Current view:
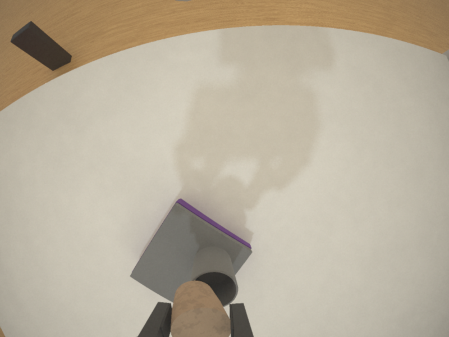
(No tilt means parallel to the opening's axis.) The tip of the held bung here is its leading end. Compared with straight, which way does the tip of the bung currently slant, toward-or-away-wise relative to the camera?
Away from the camera

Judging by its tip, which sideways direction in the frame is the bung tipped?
Left

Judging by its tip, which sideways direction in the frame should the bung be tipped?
Right

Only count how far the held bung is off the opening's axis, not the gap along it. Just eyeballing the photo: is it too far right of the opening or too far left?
It's too far left.

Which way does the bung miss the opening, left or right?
left

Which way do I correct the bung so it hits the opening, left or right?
right
